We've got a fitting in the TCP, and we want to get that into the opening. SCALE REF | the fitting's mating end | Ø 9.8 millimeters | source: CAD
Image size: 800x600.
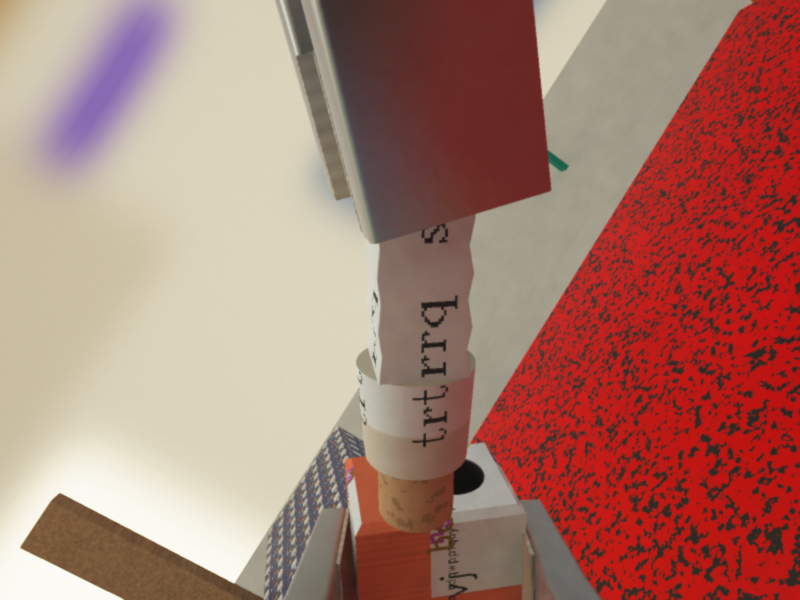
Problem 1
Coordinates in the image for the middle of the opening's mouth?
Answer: (452, 475)
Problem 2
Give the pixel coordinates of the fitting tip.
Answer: (415, 508)
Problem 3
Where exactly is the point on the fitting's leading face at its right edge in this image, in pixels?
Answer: (451, 509)
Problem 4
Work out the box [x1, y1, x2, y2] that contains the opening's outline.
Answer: [422, 457, 483, 494]
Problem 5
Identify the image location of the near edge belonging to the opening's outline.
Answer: (453, 494)
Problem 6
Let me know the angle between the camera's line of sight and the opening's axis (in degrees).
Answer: 55
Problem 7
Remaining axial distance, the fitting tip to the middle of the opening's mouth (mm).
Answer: 12.1 mm
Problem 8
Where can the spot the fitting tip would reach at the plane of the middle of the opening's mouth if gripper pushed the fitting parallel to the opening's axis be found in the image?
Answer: (417, 581)
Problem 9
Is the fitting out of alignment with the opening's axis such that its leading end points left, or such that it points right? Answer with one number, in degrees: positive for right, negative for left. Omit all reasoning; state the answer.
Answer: -1
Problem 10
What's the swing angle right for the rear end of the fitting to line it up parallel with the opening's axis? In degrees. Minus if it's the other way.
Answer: -1
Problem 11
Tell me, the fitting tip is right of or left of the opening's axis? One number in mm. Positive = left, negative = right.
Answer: 5.6
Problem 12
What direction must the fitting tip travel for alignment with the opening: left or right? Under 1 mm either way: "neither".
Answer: right
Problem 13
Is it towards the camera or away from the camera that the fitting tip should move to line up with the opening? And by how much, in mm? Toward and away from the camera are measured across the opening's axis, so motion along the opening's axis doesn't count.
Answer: 24.6 mm away
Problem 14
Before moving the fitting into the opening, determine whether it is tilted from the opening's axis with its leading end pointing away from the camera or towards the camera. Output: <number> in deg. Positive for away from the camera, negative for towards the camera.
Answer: -1
